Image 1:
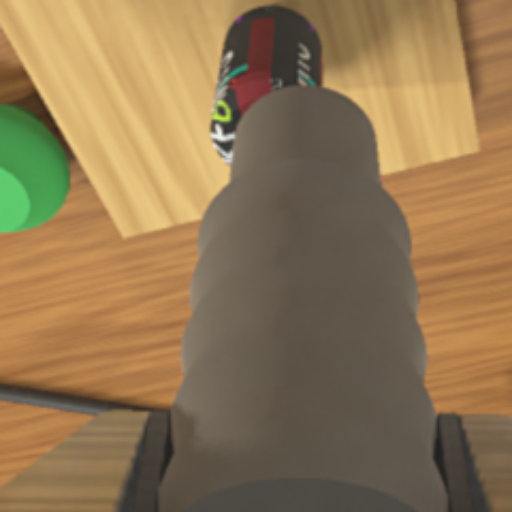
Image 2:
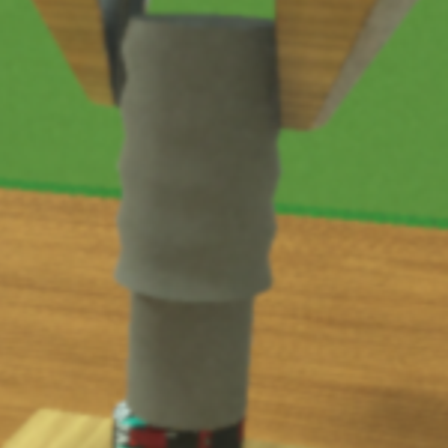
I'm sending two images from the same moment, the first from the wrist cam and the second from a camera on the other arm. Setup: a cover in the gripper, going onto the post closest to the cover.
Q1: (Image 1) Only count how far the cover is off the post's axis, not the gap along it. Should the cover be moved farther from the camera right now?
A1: No

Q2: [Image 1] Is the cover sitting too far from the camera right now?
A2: Yes

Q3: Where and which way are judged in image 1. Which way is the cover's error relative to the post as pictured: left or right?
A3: Right
